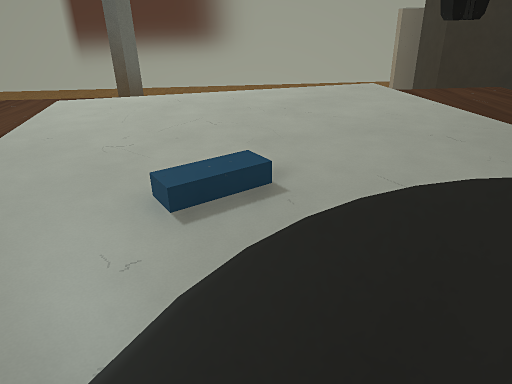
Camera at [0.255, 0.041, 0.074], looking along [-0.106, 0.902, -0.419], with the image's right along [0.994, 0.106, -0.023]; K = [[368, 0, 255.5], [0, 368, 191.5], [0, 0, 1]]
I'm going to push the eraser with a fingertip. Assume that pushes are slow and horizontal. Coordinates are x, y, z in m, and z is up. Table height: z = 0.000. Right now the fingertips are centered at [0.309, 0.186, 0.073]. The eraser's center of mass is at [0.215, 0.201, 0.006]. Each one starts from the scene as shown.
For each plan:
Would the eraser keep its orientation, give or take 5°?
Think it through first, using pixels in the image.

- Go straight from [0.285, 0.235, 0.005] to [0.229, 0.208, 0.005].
Center of mass: [213, 177]
Path: [352, 157] to [243, 174]
The line of the push goes through the center of mass.
That leaves almost no lever to turn it.
Answer: Yes

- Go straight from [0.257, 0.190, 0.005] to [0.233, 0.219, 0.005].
Center of mass: [213, 177]
Path: [300, 192] to [253, 167]
Looking along the push, its line passes 0.025 m right of the center of mass.
Pushing on the right turns it counterclockwise.
Answer: No

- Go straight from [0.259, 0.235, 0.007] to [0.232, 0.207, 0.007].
Center of mass: [213, 177]
Path: [303, 153] to [249, 171]
Looking along the push, its line passes 0.008 m left of the center of mass.
Pushing on the left turns it clockwise.
Answer: No

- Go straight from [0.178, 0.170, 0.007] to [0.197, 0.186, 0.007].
Center of mass: [213, 177]
Path: [109, 203] to [165, 188]
The line of the push goes through the center of mass.
That leaves almost no lever to turn it.
Answer: Yes

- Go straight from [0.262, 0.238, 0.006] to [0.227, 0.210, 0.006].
Center of mass: [213, 177]
Path: [310, 154] to [240, 171]
The line of the push goes through the center of mass.
That leaves almost no lever to turn it.
Answer: Yes
